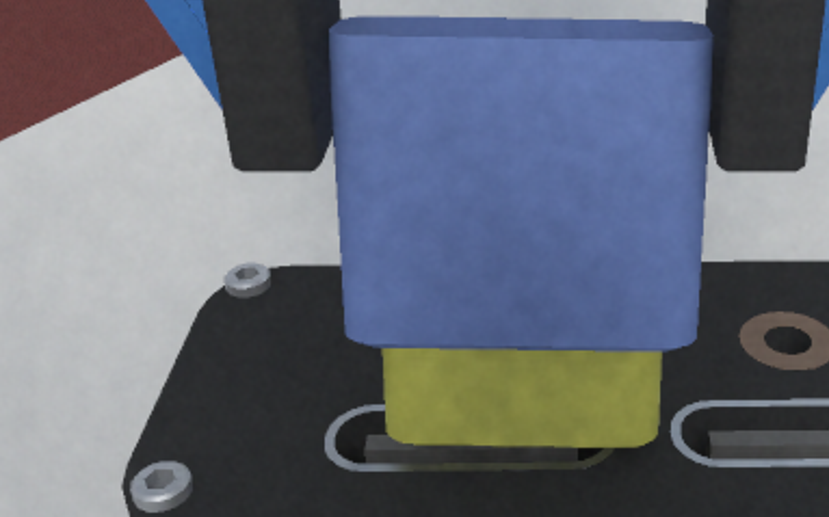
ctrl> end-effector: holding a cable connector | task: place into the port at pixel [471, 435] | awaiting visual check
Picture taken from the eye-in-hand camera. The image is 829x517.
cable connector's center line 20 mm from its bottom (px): (522, 253)
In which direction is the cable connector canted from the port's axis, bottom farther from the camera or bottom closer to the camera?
closer
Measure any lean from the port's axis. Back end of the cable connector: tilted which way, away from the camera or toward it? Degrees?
Away from the camera, 12°
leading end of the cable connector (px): (522, 428)
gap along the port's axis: 2.4 mm
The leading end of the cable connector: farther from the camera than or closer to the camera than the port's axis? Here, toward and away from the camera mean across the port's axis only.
closer
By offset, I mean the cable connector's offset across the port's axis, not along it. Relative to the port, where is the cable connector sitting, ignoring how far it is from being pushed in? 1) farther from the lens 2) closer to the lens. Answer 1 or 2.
2
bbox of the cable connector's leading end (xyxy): [387, 409, 657, 449]
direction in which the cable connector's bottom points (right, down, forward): [-0.02, 0.94, 0.35]
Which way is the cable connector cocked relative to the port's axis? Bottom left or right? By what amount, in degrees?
2° left
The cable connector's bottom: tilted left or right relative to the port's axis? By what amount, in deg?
2° left
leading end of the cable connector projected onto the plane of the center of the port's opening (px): (523, 445)
